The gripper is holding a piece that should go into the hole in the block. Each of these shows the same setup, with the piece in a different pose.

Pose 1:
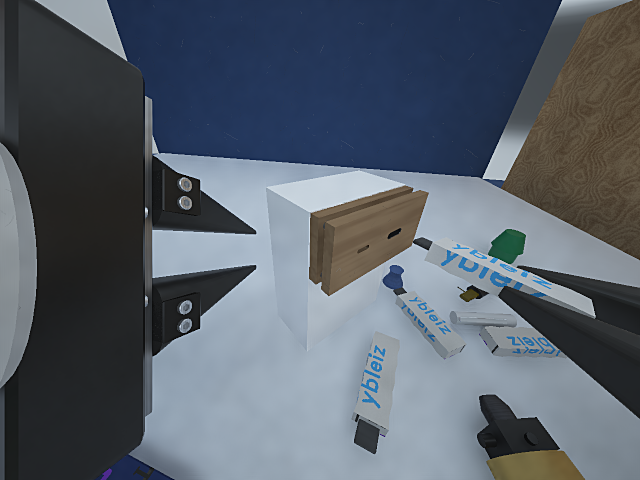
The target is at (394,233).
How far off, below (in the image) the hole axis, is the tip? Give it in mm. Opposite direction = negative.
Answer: -2.5
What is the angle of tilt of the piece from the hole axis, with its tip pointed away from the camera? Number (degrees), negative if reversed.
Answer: 0
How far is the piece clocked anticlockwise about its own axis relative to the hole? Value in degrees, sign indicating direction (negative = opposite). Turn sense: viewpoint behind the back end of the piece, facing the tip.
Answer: -10
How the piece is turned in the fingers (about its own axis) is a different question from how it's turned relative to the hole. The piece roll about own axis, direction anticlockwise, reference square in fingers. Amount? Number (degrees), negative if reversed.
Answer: -10

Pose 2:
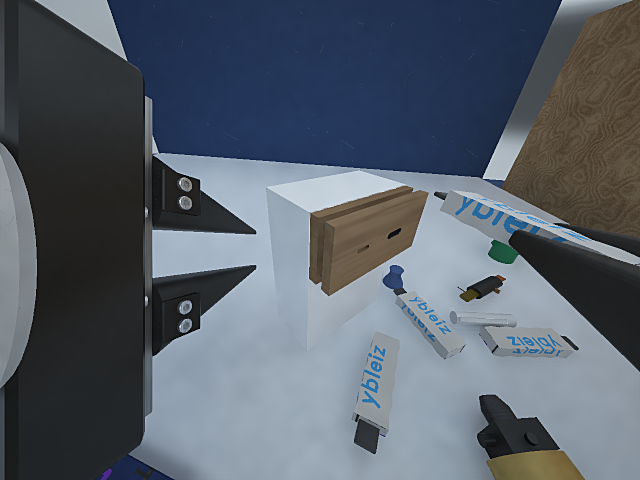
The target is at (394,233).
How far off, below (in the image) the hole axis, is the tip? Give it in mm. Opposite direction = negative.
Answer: -31.3
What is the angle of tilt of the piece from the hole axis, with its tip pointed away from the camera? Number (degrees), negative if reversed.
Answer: 18
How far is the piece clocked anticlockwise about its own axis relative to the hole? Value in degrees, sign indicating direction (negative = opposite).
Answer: -9
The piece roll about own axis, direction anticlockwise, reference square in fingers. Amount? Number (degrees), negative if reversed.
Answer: -9

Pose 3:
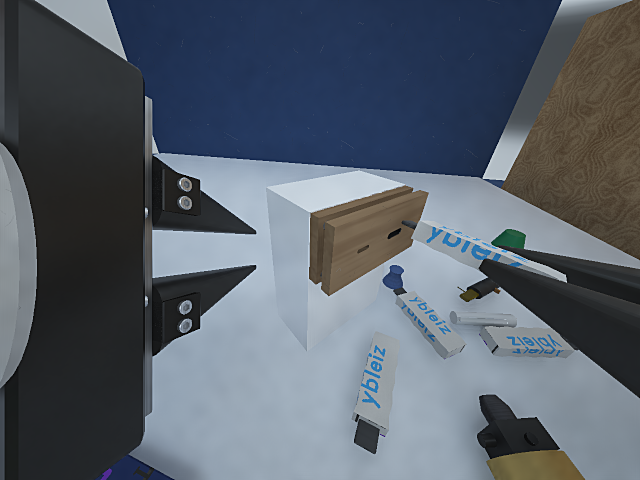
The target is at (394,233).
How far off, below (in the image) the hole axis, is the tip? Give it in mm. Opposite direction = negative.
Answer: -9.6
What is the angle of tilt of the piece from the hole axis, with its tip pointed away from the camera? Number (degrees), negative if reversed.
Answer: 2
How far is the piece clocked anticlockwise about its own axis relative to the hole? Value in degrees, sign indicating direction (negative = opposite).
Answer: -16
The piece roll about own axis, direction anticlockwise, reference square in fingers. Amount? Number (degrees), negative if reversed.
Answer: -11

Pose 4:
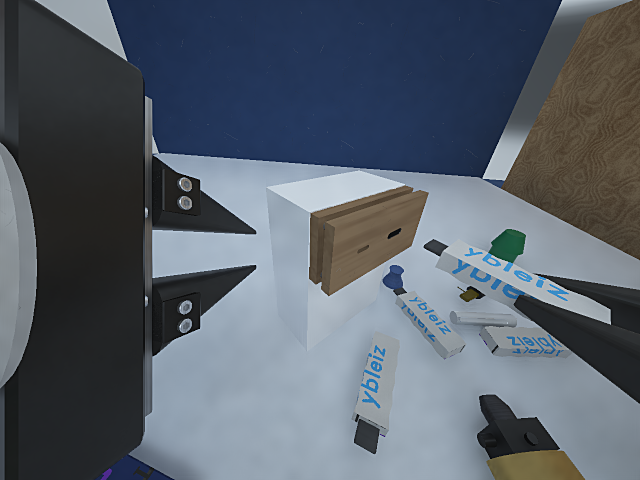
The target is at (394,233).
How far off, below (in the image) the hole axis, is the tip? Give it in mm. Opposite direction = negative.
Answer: -3.4
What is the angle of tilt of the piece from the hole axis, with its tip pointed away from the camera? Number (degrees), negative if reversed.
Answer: -1
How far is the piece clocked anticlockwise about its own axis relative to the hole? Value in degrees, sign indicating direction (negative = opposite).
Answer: 0
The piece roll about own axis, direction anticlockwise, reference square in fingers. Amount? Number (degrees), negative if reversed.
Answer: 0

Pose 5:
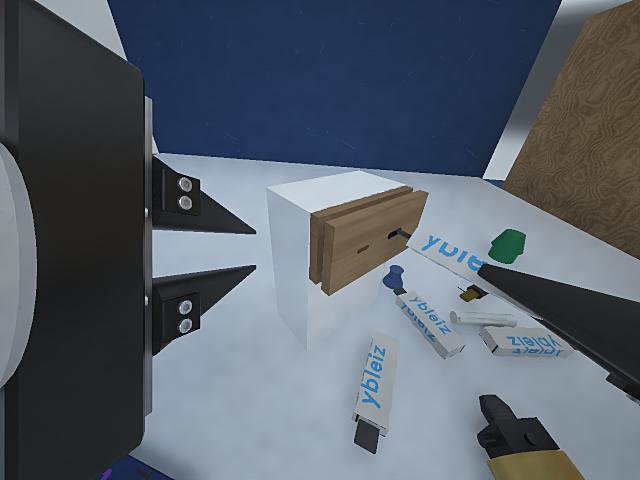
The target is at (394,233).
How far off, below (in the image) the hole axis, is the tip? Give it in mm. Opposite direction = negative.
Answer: -2.1
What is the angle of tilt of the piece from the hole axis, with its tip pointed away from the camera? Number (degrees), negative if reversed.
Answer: -1
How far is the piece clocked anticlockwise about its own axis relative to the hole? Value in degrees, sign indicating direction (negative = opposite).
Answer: -35
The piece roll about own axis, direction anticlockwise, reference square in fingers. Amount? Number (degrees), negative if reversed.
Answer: 0

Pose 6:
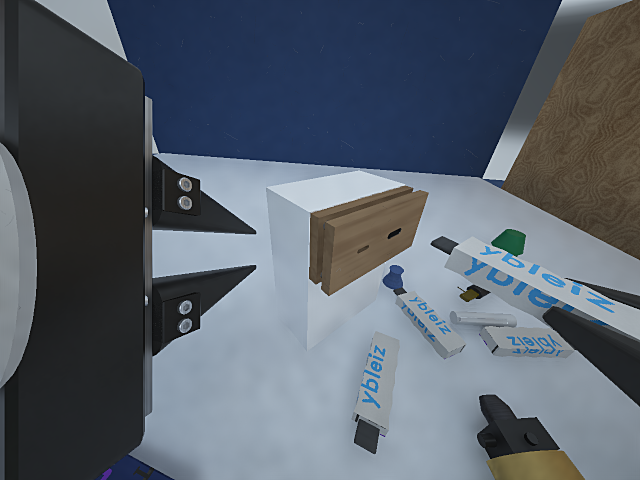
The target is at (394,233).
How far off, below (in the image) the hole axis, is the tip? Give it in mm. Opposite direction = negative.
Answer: -6.4
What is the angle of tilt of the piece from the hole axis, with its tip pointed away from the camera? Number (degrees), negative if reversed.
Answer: 1
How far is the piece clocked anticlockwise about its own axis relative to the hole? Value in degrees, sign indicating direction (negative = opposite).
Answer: -2
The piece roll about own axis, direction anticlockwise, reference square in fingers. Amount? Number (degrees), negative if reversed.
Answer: -2

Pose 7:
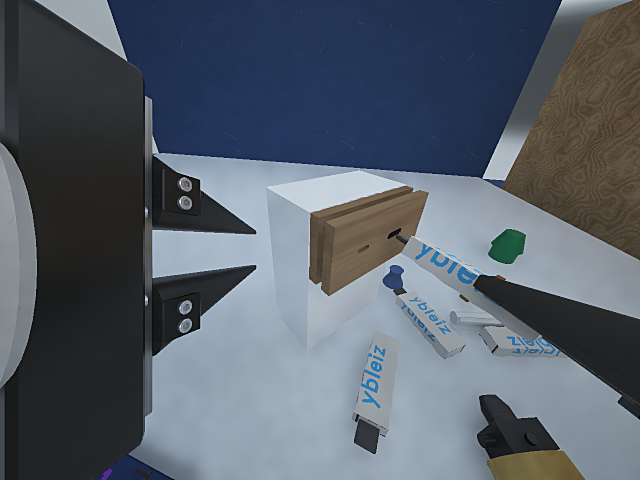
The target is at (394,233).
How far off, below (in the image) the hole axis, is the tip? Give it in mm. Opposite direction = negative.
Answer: 0.7
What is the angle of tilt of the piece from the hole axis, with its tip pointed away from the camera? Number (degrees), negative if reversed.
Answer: 11
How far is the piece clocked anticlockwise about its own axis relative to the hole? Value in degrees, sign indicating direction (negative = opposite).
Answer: -24
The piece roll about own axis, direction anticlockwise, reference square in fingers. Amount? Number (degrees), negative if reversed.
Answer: 11

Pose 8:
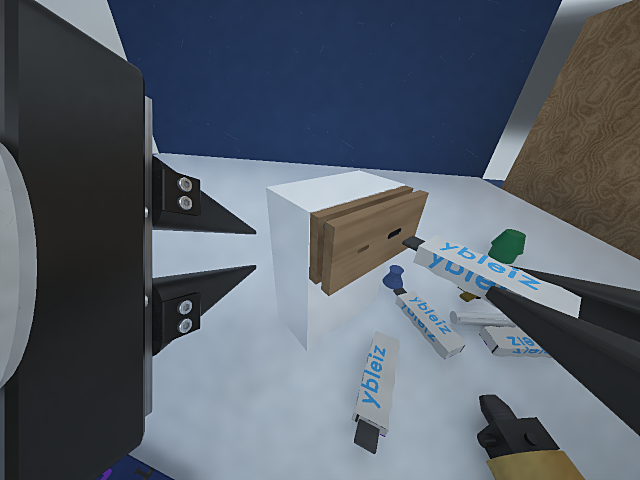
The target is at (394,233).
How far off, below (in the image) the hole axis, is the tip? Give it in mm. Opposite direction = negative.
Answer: 0.0
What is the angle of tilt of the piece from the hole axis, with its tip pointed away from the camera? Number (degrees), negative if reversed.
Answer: 0
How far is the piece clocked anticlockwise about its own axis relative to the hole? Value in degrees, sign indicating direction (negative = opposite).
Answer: 0
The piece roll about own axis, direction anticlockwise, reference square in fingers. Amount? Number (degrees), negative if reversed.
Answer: 0
